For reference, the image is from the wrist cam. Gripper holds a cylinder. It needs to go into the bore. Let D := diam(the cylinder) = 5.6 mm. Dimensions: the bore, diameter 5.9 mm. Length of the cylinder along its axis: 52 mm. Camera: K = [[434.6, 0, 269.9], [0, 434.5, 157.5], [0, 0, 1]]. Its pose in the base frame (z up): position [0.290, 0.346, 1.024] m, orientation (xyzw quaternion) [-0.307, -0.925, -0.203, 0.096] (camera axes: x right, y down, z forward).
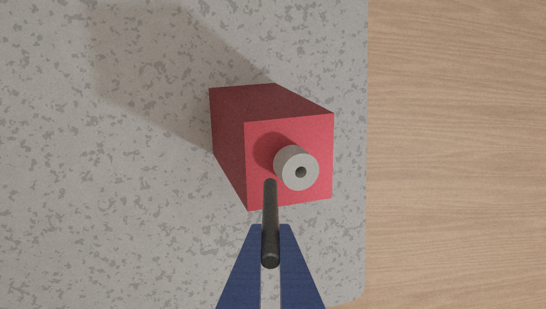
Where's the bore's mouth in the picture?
(300, 172)
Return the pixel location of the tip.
(270, 183)
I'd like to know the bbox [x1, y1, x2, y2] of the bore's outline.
[295, 166, 306, 178]
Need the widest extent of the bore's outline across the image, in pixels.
12
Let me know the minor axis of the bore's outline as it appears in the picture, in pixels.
11
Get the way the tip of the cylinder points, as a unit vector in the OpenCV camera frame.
[0.00, -0.38, 0.92]
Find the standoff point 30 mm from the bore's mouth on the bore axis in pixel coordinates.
(327, 197)
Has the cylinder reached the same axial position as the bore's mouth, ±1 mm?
no
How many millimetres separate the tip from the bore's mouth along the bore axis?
28 mm
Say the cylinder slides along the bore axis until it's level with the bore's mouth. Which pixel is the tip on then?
(251, 160)
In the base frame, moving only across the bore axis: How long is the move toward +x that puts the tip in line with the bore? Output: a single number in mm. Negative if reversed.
-16
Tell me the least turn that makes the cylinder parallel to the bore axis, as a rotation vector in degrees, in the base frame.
[-7, -16, 0]
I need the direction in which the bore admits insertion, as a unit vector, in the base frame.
[0.00, 0.00, -1.00]
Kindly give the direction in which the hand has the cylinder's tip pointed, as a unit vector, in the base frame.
[-0.28, 0.12, -0.95]
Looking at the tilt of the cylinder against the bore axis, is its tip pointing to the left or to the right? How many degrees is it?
17.6° right
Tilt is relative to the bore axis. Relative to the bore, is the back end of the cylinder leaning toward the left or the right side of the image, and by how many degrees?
Toward the left side, 17.6 degrees
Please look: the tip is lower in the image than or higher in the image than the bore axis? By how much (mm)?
9 mm higher
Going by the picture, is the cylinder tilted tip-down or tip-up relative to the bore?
tip-up
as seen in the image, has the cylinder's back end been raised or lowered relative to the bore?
it's been lowered.
